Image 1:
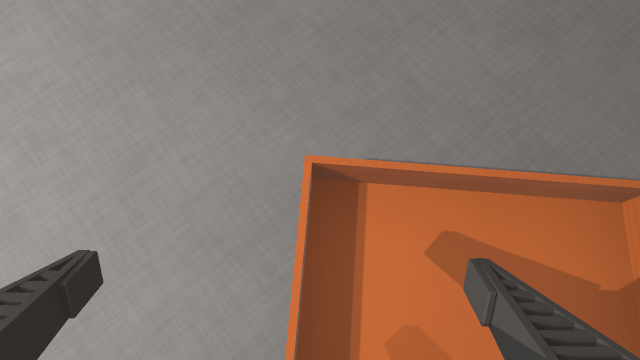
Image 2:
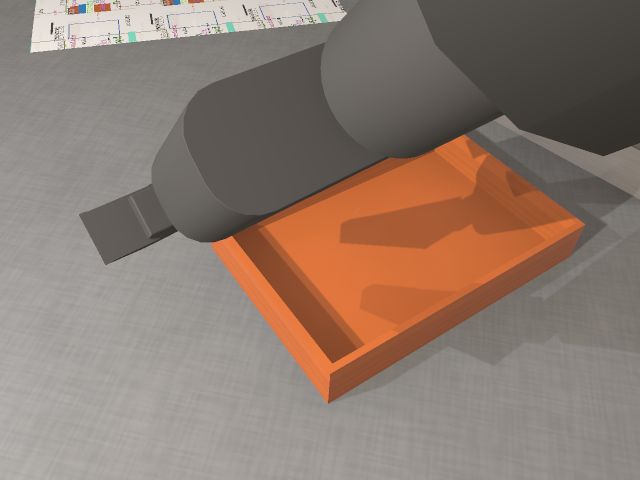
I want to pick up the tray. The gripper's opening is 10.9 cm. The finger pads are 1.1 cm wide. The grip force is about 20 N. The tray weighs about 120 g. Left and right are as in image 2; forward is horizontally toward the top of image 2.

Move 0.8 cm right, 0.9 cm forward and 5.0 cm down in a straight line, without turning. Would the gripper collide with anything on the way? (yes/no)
no
